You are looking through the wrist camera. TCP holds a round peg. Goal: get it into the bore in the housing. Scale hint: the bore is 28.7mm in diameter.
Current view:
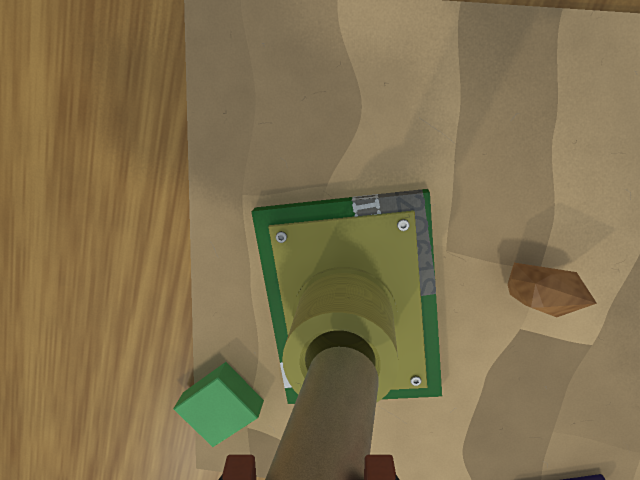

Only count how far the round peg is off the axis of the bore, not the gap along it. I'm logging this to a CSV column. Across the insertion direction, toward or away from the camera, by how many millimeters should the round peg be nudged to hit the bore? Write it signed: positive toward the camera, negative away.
-4

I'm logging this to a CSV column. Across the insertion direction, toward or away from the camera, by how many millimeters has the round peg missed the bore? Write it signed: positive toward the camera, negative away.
4

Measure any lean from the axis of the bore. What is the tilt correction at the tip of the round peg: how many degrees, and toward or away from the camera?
2° toward the camera

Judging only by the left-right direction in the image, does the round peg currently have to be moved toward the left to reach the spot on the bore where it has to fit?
Yes

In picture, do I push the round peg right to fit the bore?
No

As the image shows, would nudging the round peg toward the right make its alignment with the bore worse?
Yes

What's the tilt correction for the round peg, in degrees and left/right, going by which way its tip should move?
6° left
